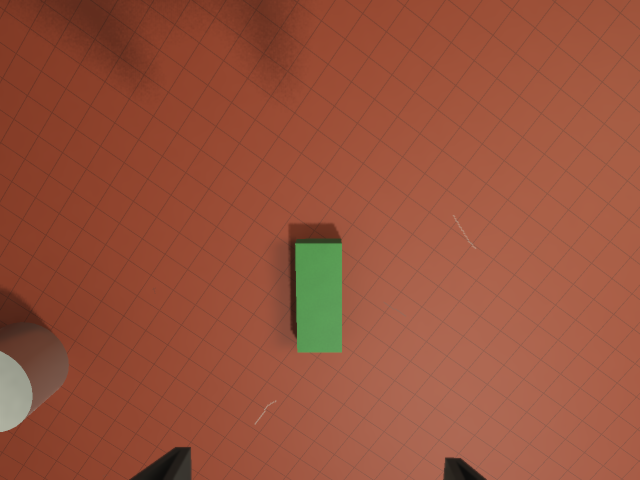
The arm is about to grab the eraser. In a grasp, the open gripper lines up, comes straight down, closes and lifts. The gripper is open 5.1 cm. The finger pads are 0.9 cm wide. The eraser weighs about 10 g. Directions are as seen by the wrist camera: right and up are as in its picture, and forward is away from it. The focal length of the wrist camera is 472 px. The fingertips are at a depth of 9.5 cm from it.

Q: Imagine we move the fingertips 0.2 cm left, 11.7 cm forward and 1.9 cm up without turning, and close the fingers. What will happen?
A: The fingers miss it, and close on air.

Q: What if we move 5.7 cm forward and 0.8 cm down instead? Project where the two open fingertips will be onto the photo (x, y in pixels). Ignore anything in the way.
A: (239, 405) and (397, 411)
